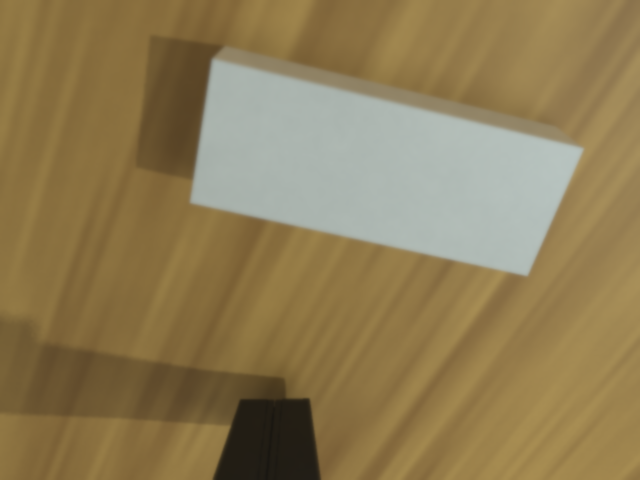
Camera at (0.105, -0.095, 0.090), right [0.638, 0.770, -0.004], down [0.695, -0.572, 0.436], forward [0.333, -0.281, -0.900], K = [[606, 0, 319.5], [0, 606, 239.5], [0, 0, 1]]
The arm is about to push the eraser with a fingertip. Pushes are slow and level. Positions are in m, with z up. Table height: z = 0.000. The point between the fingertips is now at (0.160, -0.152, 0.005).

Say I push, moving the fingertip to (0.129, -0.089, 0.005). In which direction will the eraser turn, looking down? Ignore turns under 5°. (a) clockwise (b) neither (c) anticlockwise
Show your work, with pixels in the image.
The push goes from (276, 423) to (472, 62).
In the image, it goes mostly up.
The center of mass is at (379, 163).
The push's line passes right of the center of mass.
Pushing up, right of the center of mass, turns it counterclockwise.
Answer: c
